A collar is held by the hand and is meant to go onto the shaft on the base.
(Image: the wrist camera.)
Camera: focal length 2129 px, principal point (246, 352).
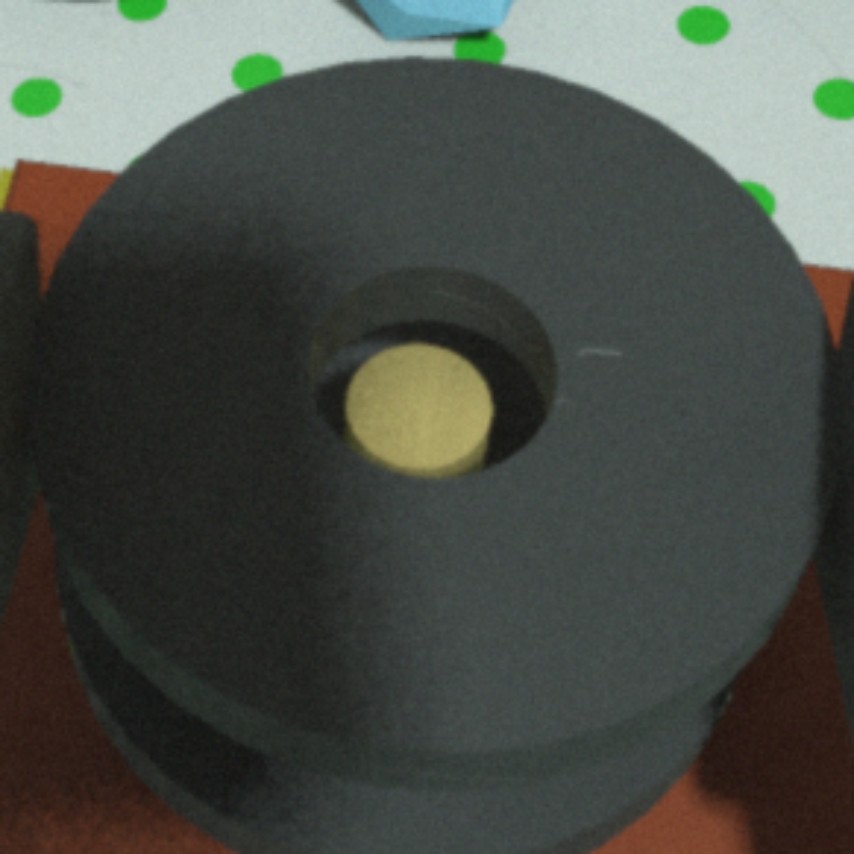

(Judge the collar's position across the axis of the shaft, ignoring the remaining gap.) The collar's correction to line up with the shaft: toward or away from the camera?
Away
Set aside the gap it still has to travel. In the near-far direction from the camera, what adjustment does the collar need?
Move it farther from the camera.
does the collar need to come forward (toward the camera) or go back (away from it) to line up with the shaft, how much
back, 1.1 mm
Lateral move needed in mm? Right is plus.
-0.6 mm
